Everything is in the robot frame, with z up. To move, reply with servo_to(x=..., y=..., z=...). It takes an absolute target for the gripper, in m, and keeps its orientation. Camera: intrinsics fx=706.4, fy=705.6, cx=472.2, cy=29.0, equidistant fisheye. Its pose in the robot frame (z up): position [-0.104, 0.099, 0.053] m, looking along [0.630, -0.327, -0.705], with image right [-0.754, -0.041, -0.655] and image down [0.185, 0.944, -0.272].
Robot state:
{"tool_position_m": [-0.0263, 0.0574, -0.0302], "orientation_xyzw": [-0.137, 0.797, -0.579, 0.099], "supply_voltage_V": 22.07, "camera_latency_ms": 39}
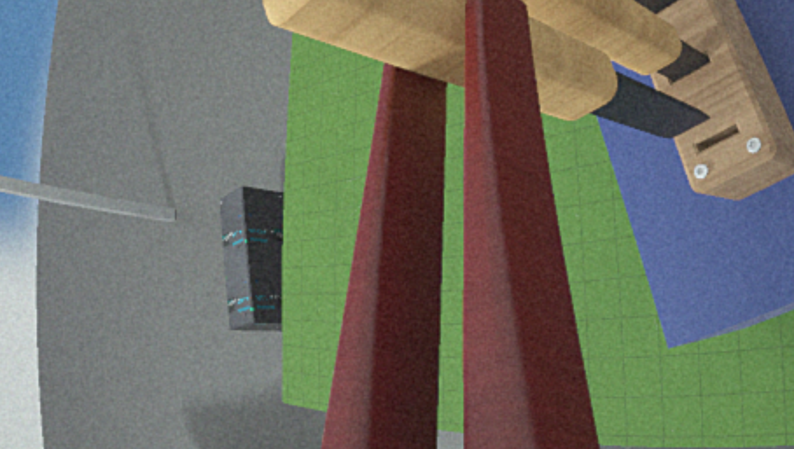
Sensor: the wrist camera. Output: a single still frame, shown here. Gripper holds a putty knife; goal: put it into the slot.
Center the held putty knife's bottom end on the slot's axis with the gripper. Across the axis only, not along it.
servo_to(x=-0.0263, y=0.0574, z=-0.0302)
